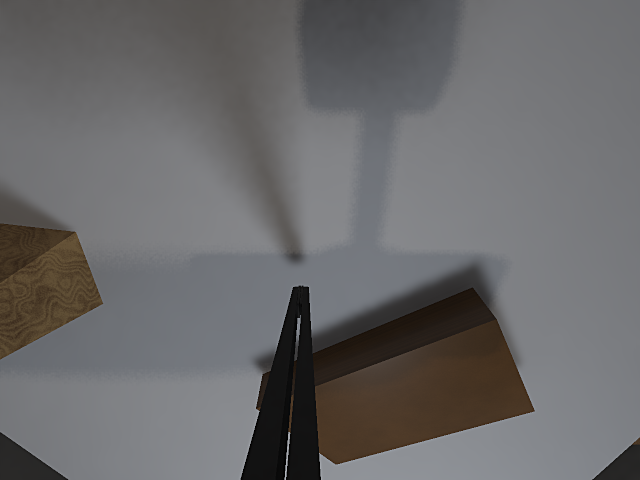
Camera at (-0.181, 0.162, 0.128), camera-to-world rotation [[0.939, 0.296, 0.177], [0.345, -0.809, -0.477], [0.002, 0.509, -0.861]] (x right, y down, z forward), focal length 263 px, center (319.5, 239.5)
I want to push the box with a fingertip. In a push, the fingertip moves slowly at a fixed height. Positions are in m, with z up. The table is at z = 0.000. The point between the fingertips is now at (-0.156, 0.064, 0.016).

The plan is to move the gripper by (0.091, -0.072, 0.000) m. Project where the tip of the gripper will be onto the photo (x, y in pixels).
(385, 391)

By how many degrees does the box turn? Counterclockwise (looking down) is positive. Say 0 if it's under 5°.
0
